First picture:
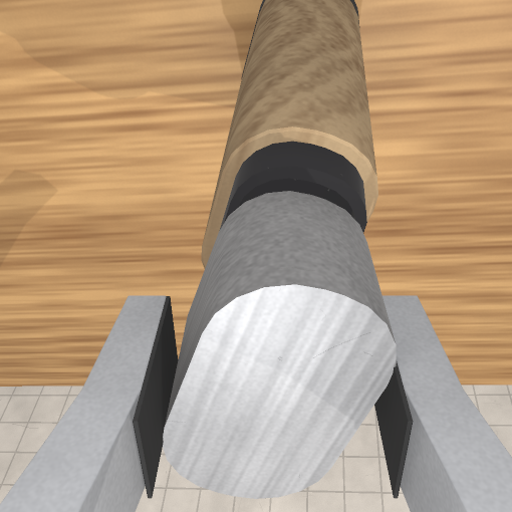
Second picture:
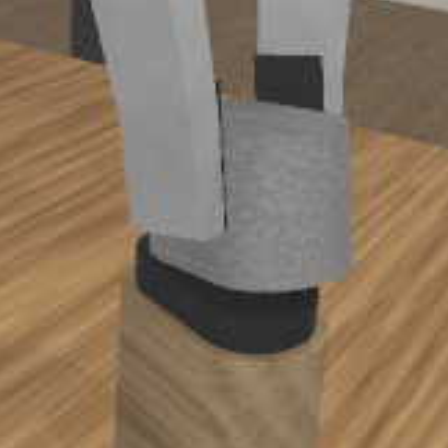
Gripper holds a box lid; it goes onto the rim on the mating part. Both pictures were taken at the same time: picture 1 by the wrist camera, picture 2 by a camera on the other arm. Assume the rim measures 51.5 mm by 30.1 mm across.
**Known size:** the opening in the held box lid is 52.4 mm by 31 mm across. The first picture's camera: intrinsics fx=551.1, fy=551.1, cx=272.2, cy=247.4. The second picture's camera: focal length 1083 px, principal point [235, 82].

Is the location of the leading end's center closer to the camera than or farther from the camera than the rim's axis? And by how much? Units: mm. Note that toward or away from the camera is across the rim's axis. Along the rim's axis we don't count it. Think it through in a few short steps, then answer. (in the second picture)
The second picture: leading end at [247, 256], rim at [225, 266]
The first picture: leading end at [272, 296], rim at [281, 257]
Let g be the gap along the axis, d the offset away from the second picture's camera, and s the offset to the right in the second picture
s ≈ 5.2 mm
In the second picture it looks 2.7 mm out along the axis: 0.89 g + 0.46 d = 2.7
In the first picture it looks -1.4 mm across the axis (right is positive): 0.81 d + 0.58 s = -1.4
Solving: g = 5.9 mm, d = -5.5 mm
=> 5.5 mm closer
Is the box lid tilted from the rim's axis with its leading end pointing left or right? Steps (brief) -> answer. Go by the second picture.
Leading end at [247, 256]
30 mm back along its center line: [241, 131]
If it were straight, that would be at [258, 137]
The difference has a component of 16.5 px left
At about 4.36 px/mm, that's 16.5 / 4.36 = 3.8 mm
Its back end leans asin(3.8 / 30) = 7° that way, so its leading end points right
=> right
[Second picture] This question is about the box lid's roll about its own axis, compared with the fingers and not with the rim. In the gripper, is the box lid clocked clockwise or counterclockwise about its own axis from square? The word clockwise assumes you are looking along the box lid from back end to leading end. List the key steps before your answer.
Across its leading end, its midline runs from [186, 272] to [304, 242]
Square in the fingers, that would run from [205, 277] to [286, 238]
So it's rolled about 21° clockwise
=> clockwise
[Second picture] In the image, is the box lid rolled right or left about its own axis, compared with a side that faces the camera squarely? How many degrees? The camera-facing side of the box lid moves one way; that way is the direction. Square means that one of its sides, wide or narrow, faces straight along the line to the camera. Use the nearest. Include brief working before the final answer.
Across its leading end, its midline runs from [186, 272] to [304, 242]
Square to the camera, that would run from [175, 260] to [320, 253]
So it's rolled about 35° right
=> 35 degrees right
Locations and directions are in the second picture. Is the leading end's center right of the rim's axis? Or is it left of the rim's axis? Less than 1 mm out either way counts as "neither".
right
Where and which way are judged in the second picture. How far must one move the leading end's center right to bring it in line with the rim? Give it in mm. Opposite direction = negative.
-5.2
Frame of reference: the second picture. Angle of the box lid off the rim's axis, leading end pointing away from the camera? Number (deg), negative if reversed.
-9
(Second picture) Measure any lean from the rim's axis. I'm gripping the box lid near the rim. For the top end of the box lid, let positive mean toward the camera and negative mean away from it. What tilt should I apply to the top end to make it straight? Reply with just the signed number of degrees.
9
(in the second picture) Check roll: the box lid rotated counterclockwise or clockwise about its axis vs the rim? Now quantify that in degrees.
4 degrees clockwise
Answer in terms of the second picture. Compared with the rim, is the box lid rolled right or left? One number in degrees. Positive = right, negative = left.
-4
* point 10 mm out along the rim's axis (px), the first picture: [279, 289]
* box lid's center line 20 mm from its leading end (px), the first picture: [272, 356]
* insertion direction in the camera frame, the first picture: [0.07, -0.68, 0.73]
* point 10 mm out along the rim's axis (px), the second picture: [228, 228]
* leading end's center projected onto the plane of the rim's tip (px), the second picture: [245, 278]
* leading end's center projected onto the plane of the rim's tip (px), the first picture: [274, 278]
